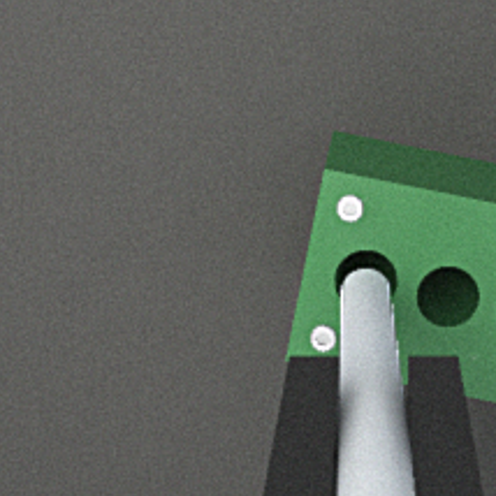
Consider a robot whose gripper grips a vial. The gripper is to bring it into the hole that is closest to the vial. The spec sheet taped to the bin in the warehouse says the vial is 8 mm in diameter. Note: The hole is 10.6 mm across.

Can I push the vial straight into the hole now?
Yes. It's lined up and straight, so guide it straight in.
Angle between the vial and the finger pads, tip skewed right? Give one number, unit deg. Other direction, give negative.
-1
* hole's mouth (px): (366, 280)
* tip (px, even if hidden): (365, 291)
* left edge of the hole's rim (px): (334, 279)
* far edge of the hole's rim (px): (365, 311)
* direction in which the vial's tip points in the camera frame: [-0.04, -0.13, 0.99]
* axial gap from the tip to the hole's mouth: 6.2 mm
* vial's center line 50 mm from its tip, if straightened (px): (362, 404)
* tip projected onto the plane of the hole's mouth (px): (365, 281)
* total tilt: 1°
